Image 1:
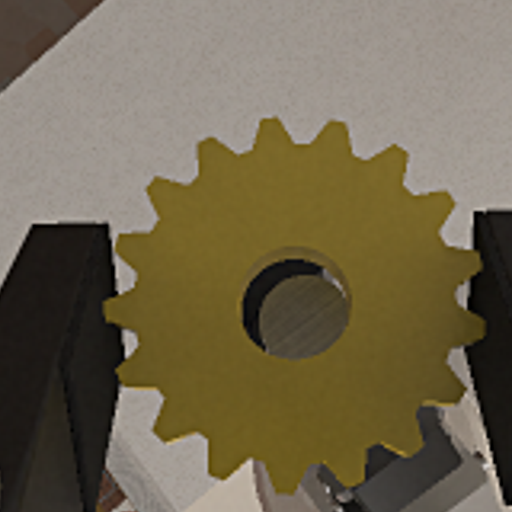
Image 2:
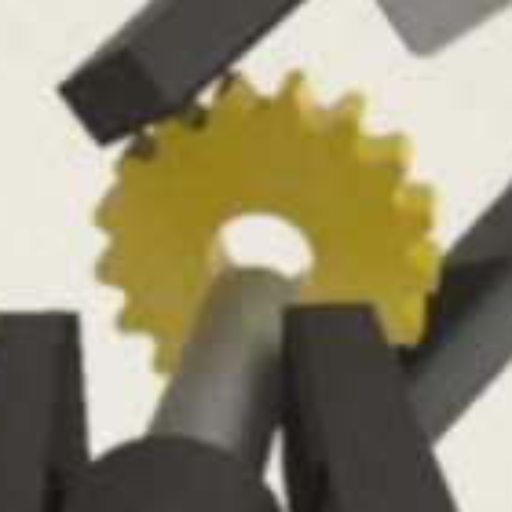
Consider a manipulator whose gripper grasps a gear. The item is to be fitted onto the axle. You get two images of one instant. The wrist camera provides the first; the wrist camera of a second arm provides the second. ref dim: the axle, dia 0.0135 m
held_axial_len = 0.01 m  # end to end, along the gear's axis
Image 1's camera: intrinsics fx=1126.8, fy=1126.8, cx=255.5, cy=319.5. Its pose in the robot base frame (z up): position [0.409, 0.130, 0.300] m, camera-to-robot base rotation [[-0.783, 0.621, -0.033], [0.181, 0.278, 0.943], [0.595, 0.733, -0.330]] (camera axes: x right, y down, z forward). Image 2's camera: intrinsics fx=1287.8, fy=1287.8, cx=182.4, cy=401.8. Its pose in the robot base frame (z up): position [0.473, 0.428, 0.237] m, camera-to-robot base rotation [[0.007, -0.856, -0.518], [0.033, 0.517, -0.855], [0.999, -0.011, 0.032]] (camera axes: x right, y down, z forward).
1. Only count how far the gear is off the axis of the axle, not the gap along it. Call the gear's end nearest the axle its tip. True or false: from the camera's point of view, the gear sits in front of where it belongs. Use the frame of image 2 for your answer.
True

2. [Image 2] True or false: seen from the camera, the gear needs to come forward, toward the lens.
False

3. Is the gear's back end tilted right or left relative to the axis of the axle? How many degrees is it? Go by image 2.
0.0°
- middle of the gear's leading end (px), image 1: x=294, y=311
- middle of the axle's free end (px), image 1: x=306, y=321
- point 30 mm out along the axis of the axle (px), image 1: x=308, y=296
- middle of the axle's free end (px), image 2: x=254, y=312
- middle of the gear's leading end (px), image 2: x=260, y=263
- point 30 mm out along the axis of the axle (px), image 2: x=286, y=221
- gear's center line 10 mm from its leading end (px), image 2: x=271, y=234
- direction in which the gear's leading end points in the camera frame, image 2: [-0.20, 0.50, -0.84]
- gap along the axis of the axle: 12.1 mm
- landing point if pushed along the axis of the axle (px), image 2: x=245, y=303
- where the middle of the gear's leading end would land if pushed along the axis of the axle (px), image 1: x=294, y=320

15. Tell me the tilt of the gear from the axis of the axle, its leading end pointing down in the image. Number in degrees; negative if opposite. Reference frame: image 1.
0.1
